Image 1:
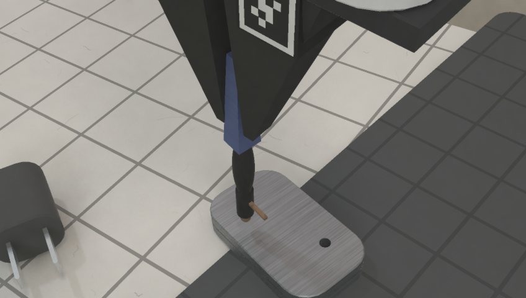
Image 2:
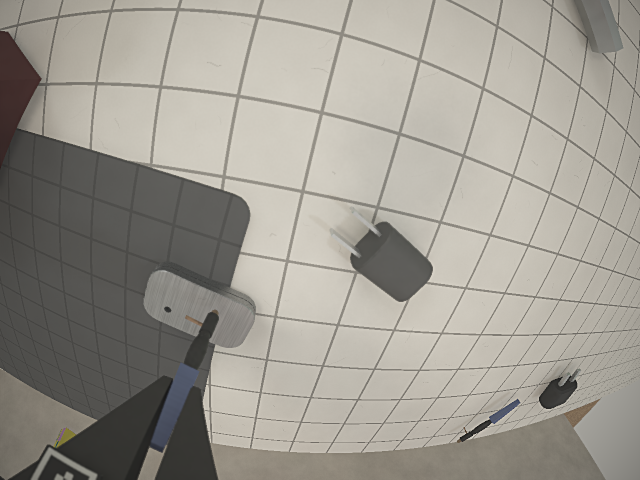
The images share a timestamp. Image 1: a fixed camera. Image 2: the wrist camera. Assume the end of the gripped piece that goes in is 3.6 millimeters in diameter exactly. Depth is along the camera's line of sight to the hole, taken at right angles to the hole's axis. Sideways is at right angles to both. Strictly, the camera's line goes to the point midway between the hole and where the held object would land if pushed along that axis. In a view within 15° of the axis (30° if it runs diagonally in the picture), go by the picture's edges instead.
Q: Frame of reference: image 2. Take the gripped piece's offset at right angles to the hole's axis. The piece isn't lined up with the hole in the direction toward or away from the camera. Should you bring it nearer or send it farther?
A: Farther
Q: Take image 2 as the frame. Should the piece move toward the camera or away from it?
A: away
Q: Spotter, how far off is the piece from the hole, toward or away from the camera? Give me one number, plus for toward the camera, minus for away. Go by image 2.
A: +16.7 mm
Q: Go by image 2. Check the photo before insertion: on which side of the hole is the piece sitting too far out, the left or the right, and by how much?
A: The right, 22.3 mm
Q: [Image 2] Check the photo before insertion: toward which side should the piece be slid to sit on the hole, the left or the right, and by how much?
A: The left, 22.3 mm
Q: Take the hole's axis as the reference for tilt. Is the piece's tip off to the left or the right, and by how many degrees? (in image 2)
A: The right, 6°
